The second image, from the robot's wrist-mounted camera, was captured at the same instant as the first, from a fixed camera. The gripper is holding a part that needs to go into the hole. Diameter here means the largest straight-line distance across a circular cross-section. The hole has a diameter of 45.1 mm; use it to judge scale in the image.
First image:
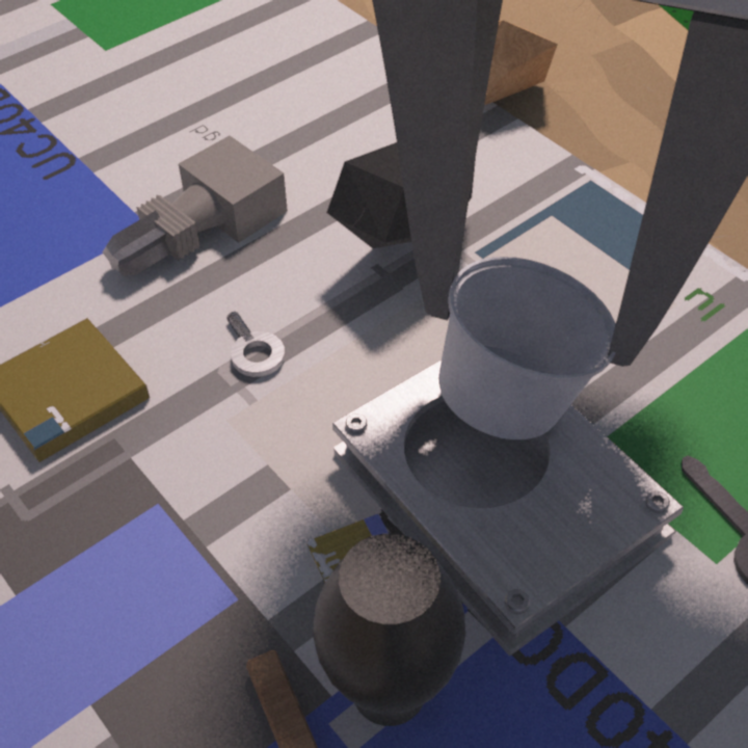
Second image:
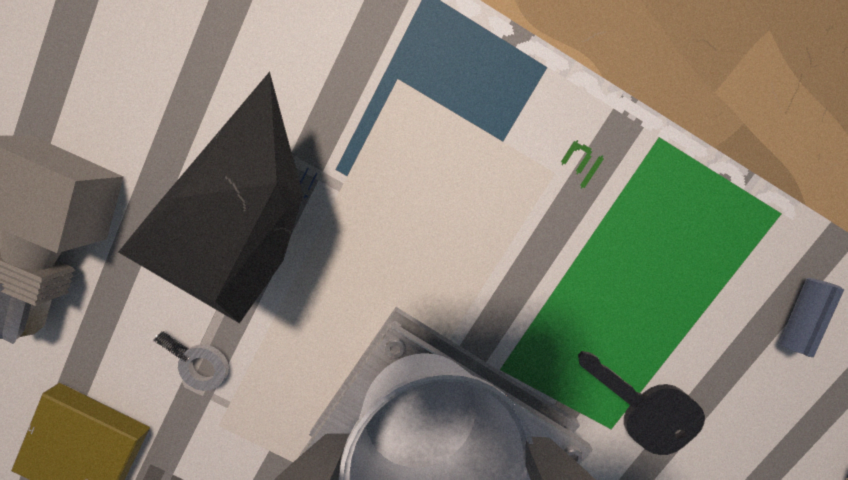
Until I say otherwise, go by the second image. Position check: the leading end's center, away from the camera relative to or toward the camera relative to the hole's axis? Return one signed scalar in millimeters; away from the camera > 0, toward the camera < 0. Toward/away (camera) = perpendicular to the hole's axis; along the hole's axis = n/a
-19
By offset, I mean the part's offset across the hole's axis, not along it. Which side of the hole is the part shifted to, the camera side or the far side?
The camera side, 19 mm.
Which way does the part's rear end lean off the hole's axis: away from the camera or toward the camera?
toward
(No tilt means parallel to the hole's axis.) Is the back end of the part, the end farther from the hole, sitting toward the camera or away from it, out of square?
Toward the camera
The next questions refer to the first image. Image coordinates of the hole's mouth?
(476,446)
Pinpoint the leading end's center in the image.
(499,391)
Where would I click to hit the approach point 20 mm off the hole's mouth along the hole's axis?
(481,406)
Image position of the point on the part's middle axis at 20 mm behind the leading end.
(520,346)
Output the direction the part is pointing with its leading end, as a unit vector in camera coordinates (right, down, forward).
[-0.23, 0.70, 0.68]
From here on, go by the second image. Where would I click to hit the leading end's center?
(421,411)
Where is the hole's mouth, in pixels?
(418,447)
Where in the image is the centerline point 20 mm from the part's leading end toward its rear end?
(431,444)
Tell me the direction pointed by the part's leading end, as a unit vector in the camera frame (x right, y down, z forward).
[-0.17, -0.04, 0.98]
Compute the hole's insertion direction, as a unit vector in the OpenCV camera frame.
[0.02, -0.22, 0.98]
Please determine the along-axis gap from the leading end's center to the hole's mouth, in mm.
5
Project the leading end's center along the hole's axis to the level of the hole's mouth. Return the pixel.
(422,401)
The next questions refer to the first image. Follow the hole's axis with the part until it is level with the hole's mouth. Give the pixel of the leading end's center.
(498,401)
